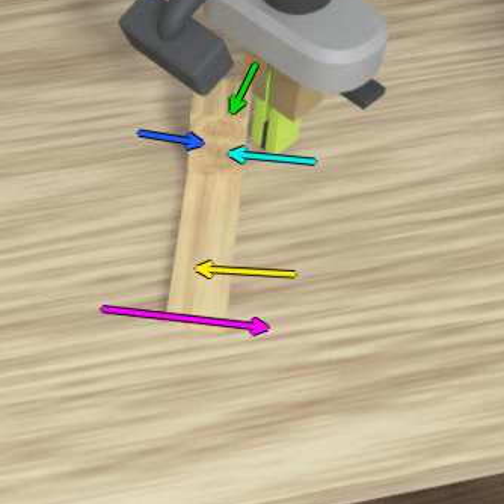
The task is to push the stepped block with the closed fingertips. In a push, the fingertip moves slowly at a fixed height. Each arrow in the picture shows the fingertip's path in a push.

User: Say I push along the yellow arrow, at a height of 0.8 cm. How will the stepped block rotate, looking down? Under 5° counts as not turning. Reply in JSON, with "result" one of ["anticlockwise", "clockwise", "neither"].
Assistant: {"result": "clockwise"}
